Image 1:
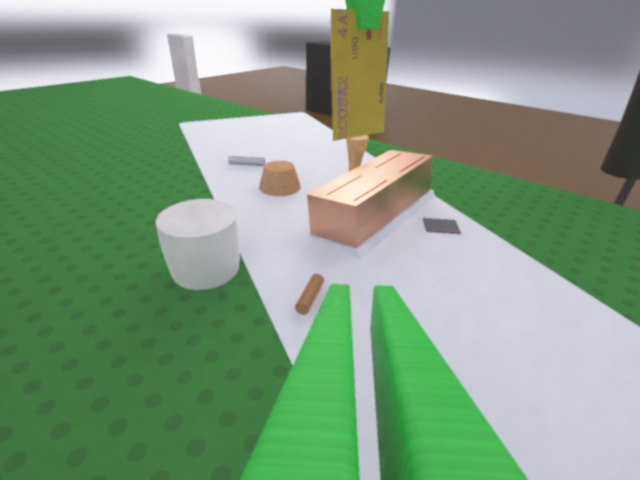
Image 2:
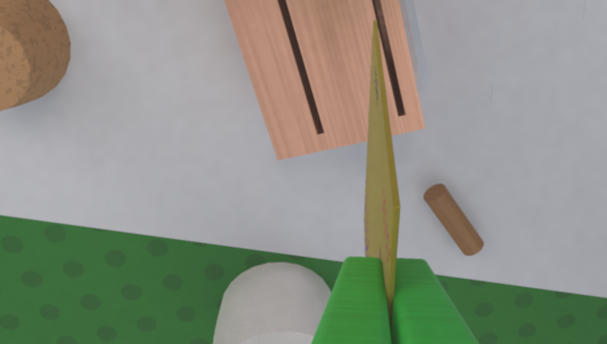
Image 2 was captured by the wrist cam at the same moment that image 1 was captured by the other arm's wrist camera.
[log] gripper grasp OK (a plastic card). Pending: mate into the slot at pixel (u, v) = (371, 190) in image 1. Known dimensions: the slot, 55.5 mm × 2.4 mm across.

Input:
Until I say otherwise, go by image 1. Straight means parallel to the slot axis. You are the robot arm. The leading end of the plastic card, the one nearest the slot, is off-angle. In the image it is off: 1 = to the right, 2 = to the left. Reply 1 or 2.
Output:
2
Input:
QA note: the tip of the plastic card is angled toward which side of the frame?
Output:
Left
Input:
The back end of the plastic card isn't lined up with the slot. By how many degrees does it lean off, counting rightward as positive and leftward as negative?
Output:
+2°
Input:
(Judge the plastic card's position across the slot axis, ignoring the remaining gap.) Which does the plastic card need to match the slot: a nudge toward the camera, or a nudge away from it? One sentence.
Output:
It needs a nudge away from the camera.
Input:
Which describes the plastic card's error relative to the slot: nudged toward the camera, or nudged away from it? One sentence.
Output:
It's nudged toward the camera.
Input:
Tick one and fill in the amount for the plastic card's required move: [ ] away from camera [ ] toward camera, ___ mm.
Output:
Away from camera, 1.2 mm
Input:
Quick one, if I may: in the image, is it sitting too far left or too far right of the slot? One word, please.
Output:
left
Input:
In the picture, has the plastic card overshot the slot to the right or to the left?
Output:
It has overshot to the left.
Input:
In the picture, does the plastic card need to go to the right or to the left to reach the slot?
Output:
It needs to go to the right.
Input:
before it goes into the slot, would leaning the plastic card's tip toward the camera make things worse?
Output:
yes
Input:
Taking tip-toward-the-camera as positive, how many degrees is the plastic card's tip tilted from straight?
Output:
3 degrees
